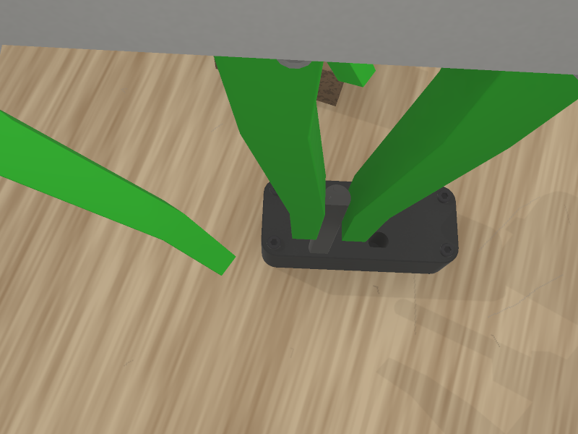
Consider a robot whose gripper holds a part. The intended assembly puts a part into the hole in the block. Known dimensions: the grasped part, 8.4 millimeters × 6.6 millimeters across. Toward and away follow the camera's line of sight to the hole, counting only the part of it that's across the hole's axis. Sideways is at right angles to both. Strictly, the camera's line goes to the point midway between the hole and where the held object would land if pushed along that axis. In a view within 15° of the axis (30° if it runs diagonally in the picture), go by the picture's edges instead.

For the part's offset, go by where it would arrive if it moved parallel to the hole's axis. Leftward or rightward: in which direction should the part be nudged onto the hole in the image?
Rightward
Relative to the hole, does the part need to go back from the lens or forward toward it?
Back from the lens, 18 mm.
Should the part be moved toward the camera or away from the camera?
away from the camera
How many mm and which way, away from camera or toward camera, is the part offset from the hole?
18 mm toward the camera.
